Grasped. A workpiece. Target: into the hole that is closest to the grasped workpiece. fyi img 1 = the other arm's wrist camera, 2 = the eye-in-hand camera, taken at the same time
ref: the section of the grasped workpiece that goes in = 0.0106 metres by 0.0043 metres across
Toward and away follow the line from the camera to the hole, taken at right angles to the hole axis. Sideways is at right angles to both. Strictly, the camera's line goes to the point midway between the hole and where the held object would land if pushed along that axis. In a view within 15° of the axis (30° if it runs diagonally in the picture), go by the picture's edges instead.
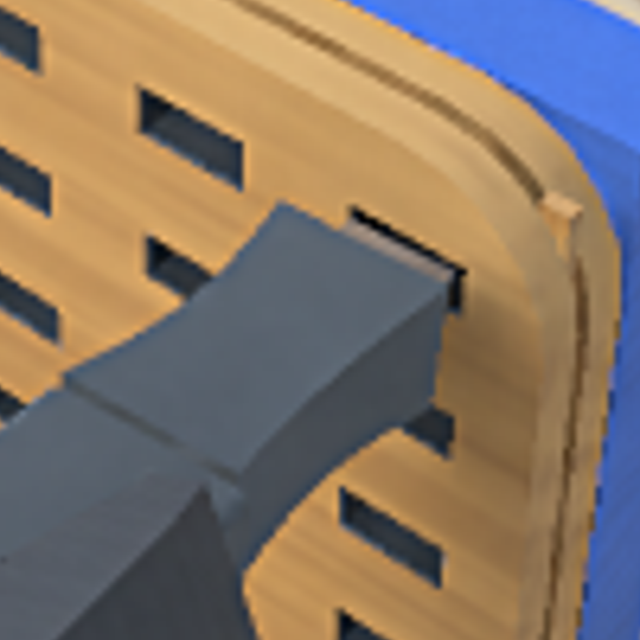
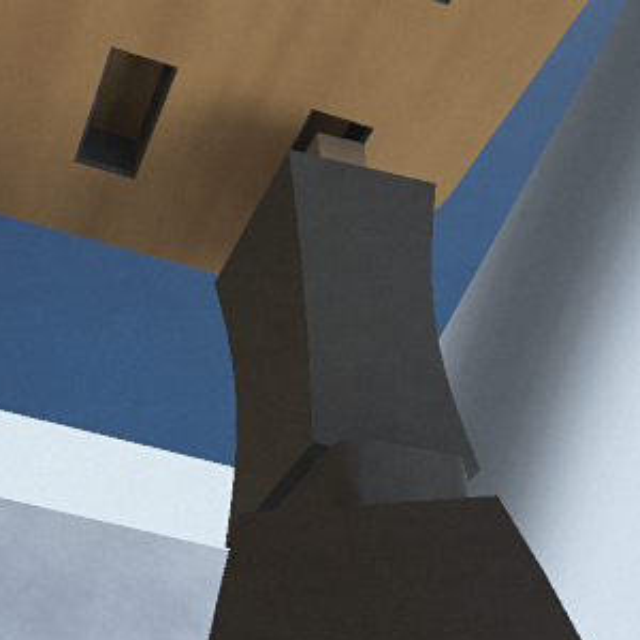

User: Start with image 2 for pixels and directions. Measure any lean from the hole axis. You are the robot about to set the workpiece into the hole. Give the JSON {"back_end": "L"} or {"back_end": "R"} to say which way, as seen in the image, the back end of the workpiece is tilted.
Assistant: {"back_end": "R"}
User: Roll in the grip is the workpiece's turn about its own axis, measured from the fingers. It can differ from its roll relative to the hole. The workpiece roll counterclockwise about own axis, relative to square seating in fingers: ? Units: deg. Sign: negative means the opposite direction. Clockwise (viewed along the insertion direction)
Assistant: -25
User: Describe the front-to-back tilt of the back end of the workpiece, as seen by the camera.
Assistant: Leaning away from the camera
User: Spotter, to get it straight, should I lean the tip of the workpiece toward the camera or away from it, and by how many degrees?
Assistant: Away from the camera, 5°
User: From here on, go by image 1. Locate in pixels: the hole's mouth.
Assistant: (405,261)
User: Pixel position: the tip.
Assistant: (401,265)
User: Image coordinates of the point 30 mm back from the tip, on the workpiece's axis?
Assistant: (177,458)
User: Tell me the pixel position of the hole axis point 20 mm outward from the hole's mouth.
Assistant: (249,395)
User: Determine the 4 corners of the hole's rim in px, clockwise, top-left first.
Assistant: (353,208), (462,270), (458,314), (351,252)
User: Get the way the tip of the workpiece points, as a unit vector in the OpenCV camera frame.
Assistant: [0.58, -0.47, 0.67]
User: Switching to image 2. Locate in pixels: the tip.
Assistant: (313,180)
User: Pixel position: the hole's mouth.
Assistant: (312,173)
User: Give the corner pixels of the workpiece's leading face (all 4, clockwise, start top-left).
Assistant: (317,132), (361,142), (310,223), (269,214)
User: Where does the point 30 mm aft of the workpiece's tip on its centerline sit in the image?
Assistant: (340,468)
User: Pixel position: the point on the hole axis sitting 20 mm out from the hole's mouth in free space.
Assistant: (313,341)
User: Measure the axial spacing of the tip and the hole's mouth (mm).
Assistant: 0.7 mm
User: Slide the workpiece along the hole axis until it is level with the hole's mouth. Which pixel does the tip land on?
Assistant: (313,174)
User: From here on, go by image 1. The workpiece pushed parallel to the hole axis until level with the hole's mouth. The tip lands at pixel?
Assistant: (406,260)
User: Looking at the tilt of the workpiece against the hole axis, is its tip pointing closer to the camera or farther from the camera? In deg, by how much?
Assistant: Farther, 6°
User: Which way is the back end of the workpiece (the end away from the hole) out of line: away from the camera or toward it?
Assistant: Toward it
